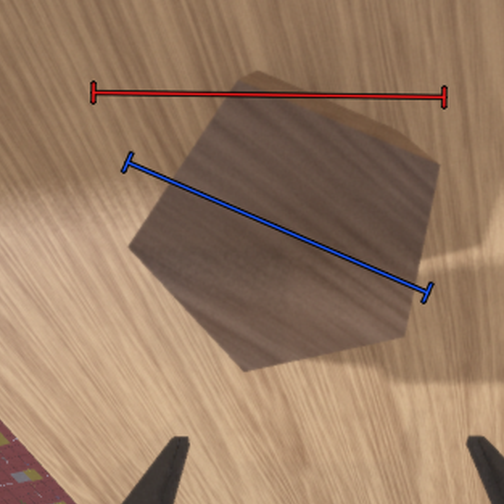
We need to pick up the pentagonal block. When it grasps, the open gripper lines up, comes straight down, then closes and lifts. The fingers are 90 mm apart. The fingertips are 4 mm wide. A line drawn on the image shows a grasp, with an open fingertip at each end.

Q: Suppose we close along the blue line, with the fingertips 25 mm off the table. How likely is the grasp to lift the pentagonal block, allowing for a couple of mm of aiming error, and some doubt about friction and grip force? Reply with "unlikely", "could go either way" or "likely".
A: likely
